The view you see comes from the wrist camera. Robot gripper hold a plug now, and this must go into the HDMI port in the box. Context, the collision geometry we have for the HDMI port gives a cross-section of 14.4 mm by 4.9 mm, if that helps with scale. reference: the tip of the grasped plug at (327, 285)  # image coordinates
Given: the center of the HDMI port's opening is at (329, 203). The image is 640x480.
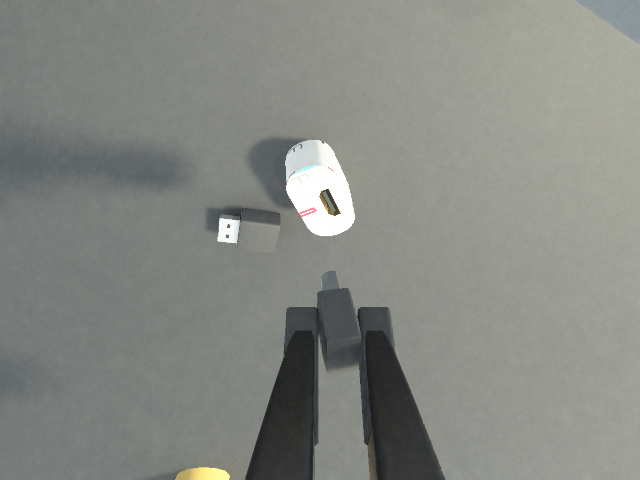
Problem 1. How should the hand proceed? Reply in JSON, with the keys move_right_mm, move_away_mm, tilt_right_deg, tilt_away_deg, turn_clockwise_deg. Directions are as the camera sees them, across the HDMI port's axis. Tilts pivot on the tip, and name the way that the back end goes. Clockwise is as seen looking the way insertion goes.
{"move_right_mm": 4.4, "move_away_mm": 2.1, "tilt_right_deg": -5, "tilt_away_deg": 1, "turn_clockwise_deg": -22}

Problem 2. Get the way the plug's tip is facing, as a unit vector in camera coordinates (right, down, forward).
[-0.15, -0.67, 0.73]

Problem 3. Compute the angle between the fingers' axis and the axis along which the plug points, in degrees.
9.5

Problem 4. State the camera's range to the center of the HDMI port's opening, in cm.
17.1 cm

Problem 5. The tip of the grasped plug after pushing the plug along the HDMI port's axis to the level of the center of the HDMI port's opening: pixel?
(317, 200)

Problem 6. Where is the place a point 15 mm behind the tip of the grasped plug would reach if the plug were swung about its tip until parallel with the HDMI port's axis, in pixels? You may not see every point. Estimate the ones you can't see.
(332, 324)
